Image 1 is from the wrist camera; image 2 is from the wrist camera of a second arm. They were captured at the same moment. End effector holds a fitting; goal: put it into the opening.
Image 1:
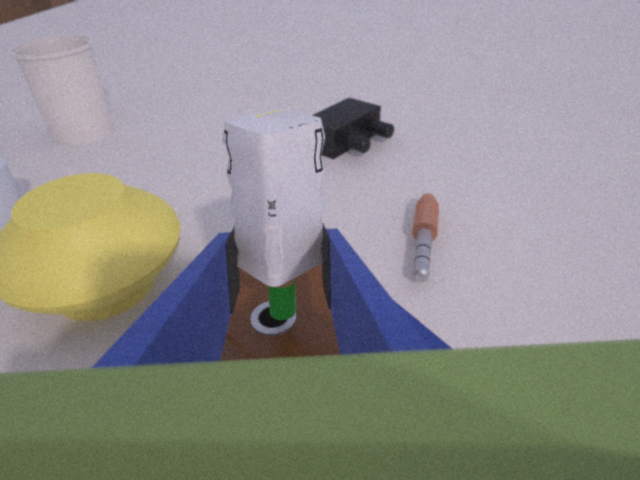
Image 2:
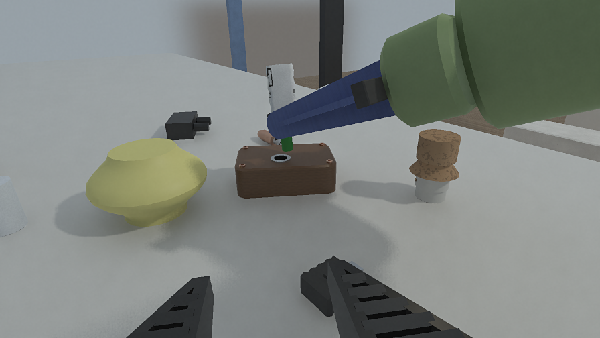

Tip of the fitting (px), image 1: [283, 312]
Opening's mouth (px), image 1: [273, 316]
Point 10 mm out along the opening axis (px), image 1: [270, 293]
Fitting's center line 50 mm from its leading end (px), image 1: [275, 151]
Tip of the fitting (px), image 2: [287, 150]
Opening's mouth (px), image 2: [280, 157]
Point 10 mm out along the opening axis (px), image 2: [280, 144]
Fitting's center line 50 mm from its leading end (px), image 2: [280, 76]
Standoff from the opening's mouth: 5.6 mm
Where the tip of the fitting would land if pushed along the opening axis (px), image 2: [287, 157]
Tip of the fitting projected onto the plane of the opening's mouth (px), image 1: [284, 324]

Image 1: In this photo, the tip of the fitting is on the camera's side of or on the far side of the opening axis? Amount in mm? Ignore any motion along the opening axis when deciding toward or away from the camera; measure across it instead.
Camera's side, 4.3 mm

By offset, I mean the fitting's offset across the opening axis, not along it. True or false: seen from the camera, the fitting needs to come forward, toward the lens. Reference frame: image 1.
False

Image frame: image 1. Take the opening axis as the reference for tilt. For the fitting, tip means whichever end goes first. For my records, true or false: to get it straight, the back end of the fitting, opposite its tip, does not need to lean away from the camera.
True

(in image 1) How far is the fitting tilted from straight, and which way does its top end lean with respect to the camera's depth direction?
6.9 degrees, top end away from the camera

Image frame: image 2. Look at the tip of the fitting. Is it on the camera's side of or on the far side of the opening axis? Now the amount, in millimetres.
Far side, 0.1 mm

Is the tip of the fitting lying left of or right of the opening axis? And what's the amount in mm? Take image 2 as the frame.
Right, 5.2 mm
